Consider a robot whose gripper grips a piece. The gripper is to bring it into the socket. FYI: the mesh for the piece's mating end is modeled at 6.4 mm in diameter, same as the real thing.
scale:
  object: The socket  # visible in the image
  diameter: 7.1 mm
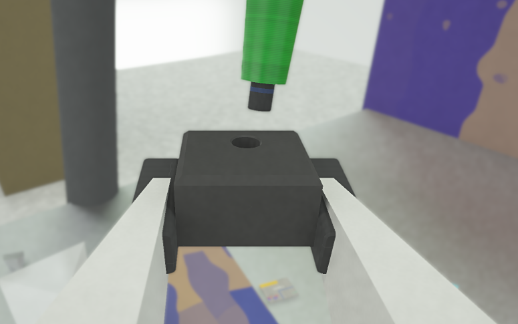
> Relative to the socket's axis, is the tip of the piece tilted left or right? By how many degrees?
left, 4.9°
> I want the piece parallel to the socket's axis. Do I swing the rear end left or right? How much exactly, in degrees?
left, 4.9°
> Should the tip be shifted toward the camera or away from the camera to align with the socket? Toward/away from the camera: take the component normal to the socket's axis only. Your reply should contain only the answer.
toward
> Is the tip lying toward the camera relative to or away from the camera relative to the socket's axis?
away
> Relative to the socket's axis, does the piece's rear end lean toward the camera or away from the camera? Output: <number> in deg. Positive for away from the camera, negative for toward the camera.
+11.3
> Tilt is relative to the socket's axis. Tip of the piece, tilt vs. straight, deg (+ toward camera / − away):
11.3°
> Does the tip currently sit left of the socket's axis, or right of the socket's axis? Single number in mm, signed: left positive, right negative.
-2.9
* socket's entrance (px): (245, 141)
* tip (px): (259, 109)
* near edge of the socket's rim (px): (245, 147)
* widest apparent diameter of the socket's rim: 29 px
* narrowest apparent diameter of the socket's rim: 12 px
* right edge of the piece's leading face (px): (271, 111)
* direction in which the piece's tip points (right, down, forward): [-0.11, 0.95, 0.30]
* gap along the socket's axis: 3.9 mm
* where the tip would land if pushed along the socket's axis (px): (258, 123)
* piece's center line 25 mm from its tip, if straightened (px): (265, 9)
